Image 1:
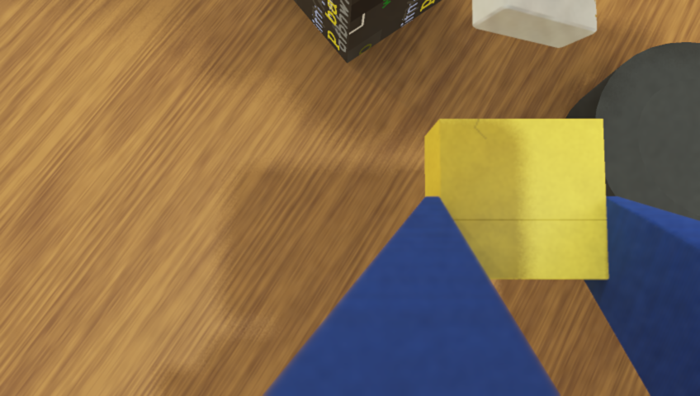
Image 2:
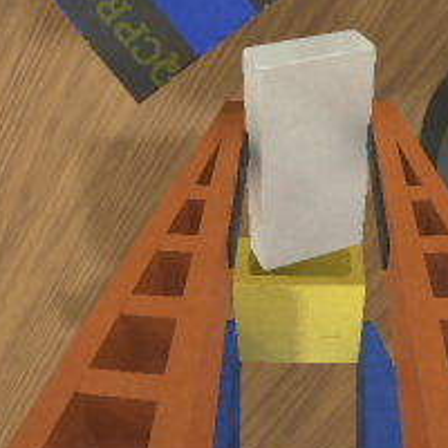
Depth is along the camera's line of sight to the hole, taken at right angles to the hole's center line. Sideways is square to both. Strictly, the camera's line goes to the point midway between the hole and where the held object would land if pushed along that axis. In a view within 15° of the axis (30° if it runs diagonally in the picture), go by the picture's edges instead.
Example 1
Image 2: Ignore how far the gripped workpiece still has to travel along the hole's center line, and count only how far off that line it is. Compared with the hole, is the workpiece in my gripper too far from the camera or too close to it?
It's too close to the camera.

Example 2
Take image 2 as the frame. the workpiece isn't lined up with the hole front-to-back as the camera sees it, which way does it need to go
back, away from the camera

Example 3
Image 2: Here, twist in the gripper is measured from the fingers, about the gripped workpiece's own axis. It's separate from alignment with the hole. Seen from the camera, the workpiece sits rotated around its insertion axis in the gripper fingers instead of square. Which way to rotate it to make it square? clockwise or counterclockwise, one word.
clockwise

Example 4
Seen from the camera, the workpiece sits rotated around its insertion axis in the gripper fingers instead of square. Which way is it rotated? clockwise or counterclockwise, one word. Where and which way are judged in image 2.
counterclockwise

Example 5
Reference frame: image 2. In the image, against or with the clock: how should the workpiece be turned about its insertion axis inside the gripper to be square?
with the clock

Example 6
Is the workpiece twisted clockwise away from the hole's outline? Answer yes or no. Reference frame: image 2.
No

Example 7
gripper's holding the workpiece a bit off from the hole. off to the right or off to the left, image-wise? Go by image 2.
to the right
